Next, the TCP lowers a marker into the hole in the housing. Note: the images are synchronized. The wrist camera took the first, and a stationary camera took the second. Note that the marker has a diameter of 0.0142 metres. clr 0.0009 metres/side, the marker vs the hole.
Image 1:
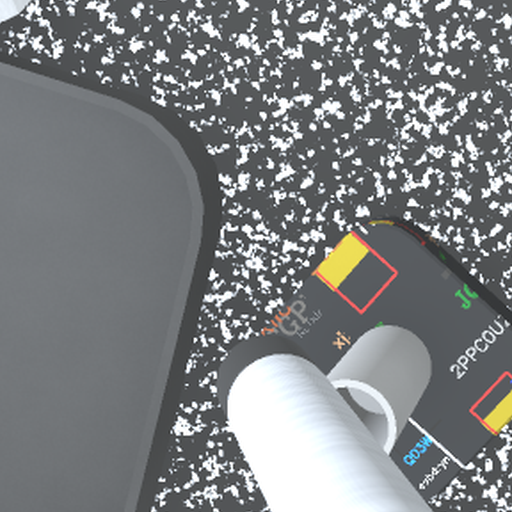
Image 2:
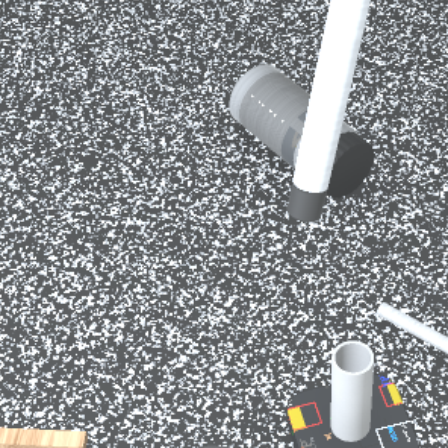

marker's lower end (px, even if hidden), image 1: (266, 382)
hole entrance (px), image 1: (347, 427)
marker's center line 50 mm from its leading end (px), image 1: (329, 484)
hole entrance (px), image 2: (352, 357)
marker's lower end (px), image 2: (303, 214)
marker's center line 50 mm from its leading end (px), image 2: (328, 101)
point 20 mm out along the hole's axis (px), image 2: (353, 330)
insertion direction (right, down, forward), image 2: [-0.02, 0.63, 0.77]
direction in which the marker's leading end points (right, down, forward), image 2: [-0.21, 0.82, 0.53]
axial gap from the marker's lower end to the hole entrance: 75.8 mm
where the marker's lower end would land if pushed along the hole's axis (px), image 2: (305, 328)
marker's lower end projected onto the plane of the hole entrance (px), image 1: (358, 291)

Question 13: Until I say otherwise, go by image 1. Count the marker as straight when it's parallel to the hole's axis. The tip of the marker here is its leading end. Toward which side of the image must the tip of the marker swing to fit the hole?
Right

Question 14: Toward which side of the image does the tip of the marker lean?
Left

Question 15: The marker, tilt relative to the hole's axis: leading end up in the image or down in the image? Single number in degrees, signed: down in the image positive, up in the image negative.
-1

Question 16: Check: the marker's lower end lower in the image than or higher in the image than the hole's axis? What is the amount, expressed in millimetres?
higher, 26.5 mm

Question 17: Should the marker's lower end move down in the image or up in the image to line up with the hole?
down

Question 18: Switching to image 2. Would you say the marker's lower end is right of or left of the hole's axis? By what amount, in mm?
left, 21.4 mm

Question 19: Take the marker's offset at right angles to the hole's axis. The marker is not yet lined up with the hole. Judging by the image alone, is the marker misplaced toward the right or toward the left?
Toward the left
